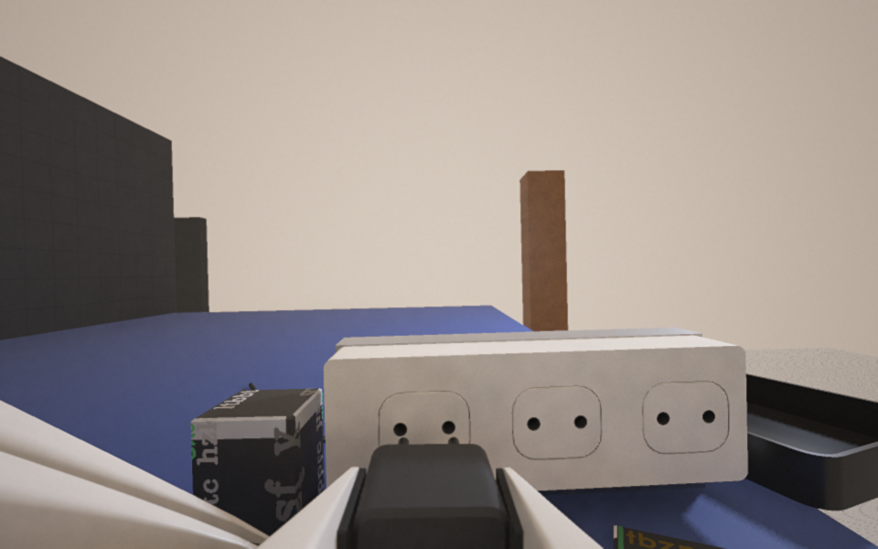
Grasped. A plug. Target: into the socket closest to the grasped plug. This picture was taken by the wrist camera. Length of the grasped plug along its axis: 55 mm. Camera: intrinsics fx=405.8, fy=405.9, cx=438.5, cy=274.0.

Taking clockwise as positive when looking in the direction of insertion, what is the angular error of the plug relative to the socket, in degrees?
2°

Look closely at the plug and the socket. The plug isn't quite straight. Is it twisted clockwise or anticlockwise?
clockwise

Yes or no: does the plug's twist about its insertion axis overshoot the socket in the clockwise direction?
Yes

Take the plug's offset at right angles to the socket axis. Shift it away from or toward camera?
Toward

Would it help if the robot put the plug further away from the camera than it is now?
No

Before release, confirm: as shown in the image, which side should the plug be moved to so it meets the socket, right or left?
Left

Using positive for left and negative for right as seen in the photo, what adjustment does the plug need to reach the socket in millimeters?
+1.4 mm
